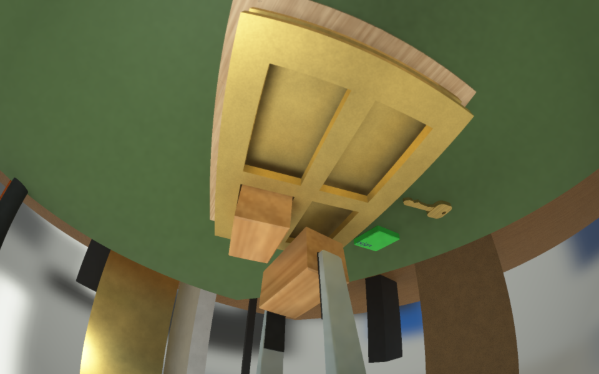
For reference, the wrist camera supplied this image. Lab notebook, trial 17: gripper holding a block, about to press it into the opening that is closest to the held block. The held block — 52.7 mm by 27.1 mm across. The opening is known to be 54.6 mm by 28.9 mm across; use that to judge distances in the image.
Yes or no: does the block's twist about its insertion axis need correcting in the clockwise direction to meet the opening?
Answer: No

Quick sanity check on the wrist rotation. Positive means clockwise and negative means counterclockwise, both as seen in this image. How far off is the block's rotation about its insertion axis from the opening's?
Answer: 15°

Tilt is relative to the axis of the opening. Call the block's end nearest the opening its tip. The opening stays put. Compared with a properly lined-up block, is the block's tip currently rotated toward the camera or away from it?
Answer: The tip is rotated 18° away from the camera.

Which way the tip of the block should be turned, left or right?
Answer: It should be turned to the right.

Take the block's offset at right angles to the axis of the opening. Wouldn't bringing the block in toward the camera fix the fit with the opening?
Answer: Yes

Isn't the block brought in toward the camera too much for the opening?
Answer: No

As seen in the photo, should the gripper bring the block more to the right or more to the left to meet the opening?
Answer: It should bring it more to the right.

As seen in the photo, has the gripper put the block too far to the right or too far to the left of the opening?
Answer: It has put it too far to the left.

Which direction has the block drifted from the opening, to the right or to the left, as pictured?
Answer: It has drifted to the left.
